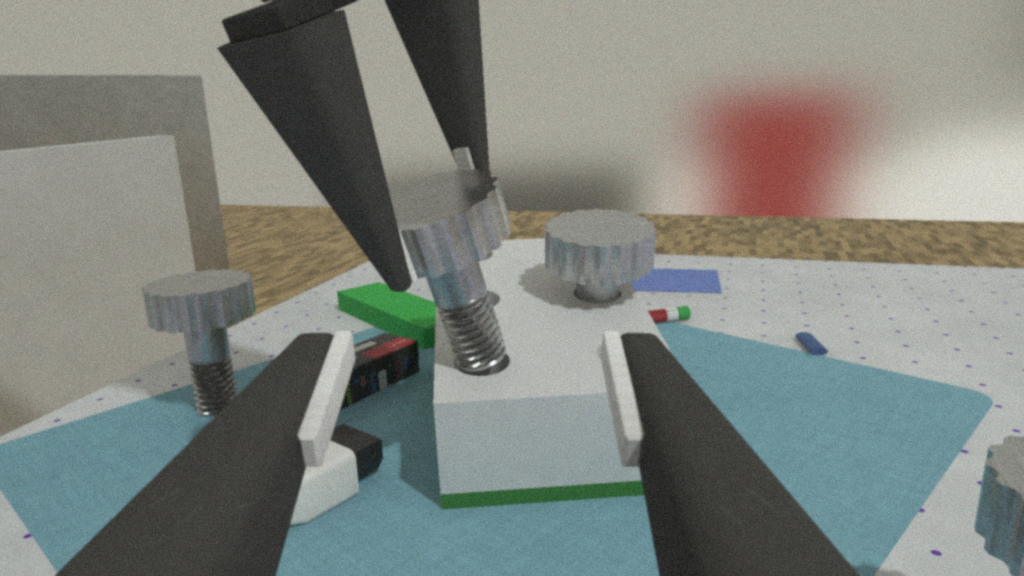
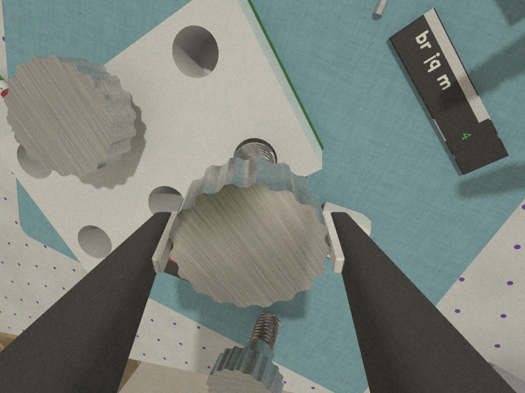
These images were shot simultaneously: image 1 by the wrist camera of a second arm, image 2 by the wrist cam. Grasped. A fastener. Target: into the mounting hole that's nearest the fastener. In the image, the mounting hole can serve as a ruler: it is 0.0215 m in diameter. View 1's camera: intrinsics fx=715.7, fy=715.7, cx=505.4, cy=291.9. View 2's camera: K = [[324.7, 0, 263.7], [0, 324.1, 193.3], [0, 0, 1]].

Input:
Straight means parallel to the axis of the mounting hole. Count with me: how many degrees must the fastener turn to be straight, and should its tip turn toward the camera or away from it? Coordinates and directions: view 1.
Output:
4 degrees, toward the camera.
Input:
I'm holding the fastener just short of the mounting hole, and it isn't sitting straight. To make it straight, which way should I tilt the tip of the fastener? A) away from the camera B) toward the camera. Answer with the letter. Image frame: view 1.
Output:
B
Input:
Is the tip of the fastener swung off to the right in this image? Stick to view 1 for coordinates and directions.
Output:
Yes.
